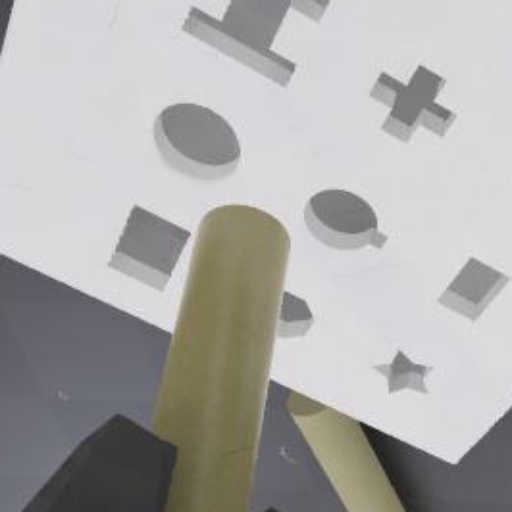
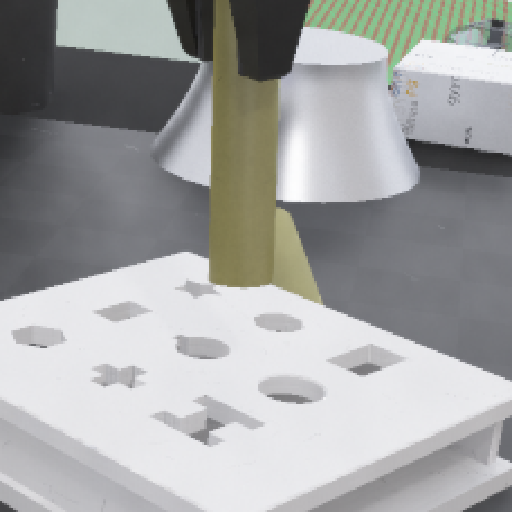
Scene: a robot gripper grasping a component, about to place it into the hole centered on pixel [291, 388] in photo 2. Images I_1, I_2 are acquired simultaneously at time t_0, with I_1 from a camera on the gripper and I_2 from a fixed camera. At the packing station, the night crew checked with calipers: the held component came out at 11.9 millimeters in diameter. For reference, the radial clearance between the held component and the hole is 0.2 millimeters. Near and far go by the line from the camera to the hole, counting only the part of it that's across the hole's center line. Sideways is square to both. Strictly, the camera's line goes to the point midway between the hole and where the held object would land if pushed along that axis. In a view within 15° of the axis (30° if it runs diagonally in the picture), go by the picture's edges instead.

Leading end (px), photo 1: (244, 239)
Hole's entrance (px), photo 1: (196, 144)
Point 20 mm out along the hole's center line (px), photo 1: (152, 233)
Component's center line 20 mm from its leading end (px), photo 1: (220, 360)
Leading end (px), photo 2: (240, 280)
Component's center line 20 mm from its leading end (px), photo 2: (243, 171)
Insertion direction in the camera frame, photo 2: [-0.07, 0.92, 0.38]
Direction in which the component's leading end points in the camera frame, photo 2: [-0.01, 0.96, 0.26]
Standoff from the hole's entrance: 19 mm
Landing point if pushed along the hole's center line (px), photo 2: (230, 375)
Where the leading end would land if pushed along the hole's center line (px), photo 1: (278, 153)

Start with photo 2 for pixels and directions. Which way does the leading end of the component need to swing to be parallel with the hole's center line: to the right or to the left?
Left

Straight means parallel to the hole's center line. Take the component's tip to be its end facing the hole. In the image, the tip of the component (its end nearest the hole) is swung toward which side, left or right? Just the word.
right

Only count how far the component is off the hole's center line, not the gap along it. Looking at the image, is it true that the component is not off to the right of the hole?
Yes

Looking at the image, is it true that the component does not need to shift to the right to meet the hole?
No

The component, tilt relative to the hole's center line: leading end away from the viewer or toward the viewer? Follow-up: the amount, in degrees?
7 deg toward

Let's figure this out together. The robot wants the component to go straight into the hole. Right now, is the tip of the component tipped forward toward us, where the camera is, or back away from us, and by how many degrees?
Forward toward us, 7 degrees.

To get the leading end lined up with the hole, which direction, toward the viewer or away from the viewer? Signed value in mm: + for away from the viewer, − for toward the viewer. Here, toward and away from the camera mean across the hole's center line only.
-2

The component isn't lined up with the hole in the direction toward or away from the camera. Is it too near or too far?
Too far

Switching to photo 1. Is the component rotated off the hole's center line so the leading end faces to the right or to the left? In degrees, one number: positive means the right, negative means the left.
-7

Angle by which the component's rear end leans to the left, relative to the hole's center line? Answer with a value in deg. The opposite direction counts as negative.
-7
